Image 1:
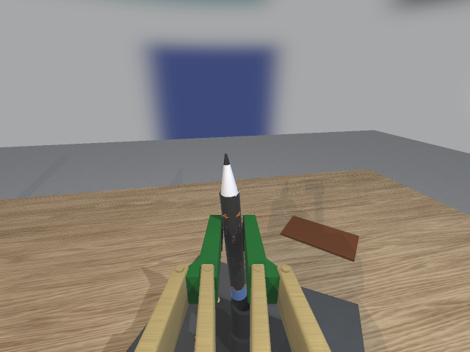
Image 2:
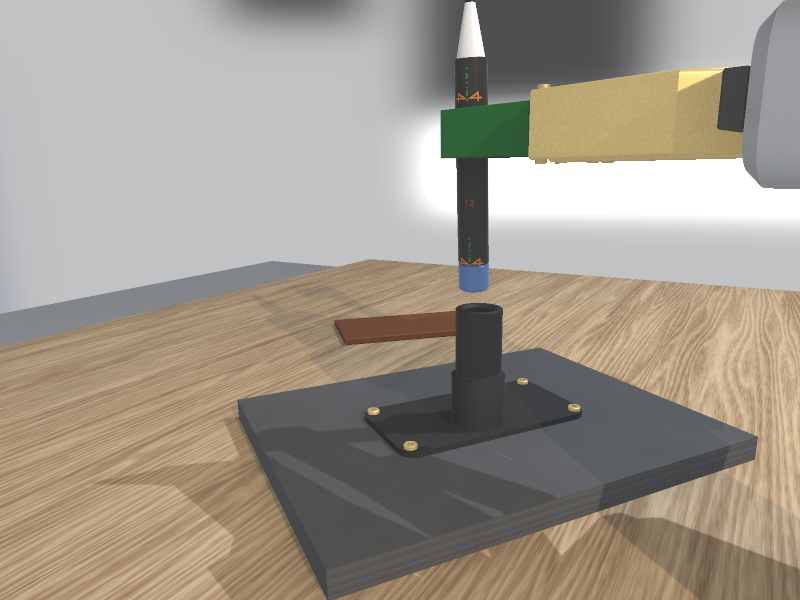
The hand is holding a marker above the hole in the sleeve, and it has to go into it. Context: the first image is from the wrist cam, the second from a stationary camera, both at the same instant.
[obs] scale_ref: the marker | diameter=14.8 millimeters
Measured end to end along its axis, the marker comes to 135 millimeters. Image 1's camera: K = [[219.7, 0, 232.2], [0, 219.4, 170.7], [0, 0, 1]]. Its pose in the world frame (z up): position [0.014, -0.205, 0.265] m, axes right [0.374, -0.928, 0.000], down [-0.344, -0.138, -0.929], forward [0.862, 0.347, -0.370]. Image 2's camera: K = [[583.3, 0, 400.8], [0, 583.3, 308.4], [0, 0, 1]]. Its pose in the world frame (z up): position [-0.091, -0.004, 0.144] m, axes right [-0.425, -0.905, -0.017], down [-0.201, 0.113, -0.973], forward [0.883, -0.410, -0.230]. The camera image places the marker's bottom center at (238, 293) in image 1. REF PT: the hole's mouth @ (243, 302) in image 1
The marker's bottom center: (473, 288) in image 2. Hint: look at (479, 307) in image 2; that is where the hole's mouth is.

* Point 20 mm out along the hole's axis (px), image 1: (243, 286)
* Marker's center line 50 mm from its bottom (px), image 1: (234, 251)
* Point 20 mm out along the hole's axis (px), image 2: (479, 268)
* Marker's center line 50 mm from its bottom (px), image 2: (472, 185)
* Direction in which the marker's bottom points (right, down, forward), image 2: [0.05, 0.95, 0.30]
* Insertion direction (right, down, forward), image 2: [0.02, 0.97, 0.23]
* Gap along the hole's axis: 10 mm
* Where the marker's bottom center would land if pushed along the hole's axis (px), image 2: (473, 309)
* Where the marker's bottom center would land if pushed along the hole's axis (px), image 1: (238, 301)

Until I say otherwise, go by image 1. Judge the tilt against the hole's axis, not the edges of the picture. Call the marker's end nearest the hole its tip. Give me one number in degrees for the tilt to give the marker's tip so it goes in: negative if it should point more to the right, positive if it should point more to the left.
+4°

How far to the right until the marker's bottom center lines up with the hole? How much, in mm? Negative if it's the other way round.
5

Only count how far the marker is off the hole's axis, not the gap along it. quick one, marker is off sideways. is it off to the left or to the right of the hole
to the left

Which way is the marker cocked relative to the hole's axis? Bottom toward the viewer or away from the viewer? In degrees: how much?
Away, 2°

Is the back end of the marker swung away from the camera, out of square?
No
